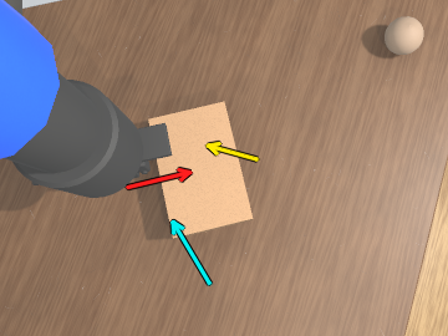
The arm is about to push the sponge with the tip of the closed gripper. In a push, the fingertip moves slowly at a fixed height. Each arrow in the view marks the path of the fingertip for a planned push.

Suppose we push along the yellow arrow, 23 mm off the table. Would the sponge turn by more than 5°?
Yes

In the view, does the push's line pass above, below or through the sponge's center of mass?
Above it

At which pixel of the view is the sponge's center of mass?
(201, 170)

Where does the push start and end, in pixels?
From (256, 159) to (208, 145)
